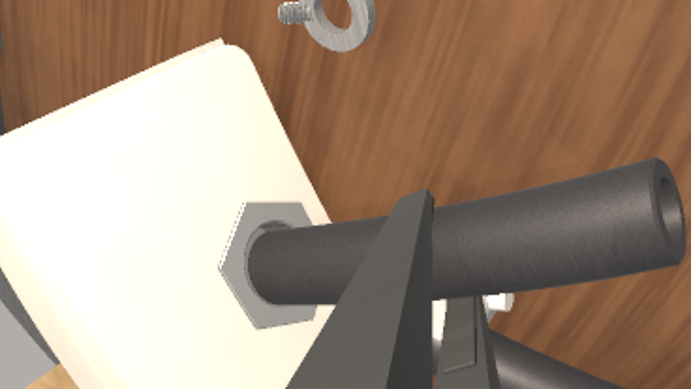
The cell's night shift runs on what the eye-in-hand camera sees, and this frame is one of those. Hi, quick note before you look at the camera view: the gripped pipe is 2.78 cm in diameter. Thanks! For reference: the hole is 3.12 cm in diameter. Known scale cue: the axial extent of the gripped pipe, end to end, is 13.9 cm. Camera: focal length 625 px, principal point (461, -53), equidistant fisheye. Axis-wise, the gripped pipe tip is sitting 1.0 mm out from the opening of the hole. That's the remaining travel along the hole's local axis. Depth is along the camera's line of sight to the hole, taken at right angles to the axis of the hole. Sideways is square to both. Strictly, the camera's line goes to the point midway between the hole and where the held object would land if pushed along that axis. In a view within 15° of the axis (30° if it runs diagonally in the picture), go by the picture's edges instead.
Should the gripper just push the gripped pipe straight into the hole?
Not yet. Tilt the gripped pipe's rear end 2.4 degrees down in the image, pivoting on its tip. Move the gripped pipe 1.5 mm up in the image and 1.8 mm farther from the camera. Then slide it straight in.
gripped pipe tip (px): (278, 267)
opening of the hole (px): (280, 263)
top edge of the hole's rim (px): (278, 222)
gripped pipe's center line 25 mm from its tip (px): (327, 264)
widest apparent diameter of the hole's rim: 83 px
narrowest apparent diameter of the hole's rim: 65 px
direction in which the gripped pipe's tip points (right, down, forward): [-0.83, 0.36, 0.43]
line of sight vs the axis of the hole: 39.8 degrees
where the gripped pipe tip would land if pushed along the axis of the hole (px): (276, 267)
